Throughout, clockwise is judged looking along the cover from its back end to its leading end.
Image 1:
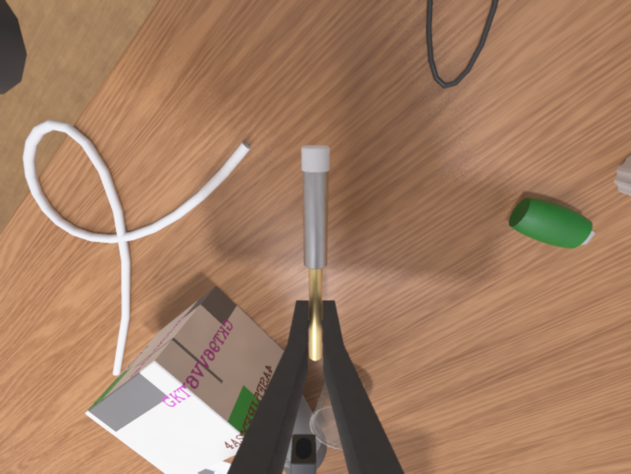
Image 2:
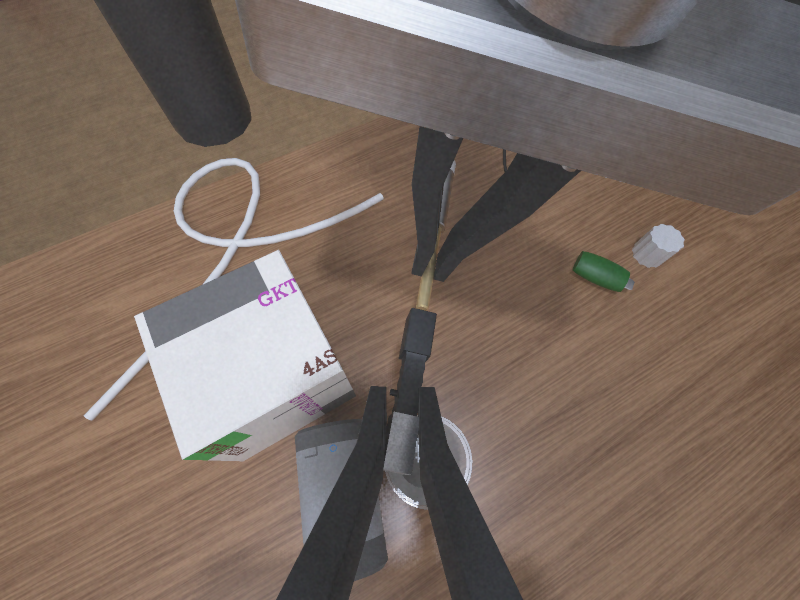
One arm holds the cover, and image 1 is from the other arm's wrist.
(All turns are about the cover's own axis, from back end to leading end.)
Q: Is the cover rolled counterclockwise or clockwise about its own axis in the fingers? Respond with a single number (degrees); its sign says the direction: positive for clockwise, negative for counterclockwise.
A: 10
